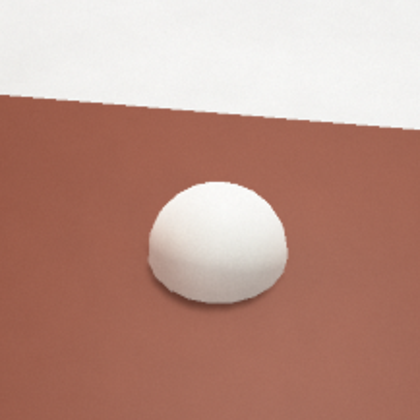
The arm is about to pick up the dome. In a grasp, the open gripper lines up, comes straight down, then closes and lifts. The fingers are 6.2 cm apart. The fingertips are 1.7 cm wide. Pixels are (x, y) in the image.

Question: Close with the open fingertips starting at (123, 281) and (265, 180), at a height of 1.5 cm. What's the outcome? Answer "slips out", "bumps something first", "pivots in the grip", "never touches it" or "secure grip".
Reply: slips out
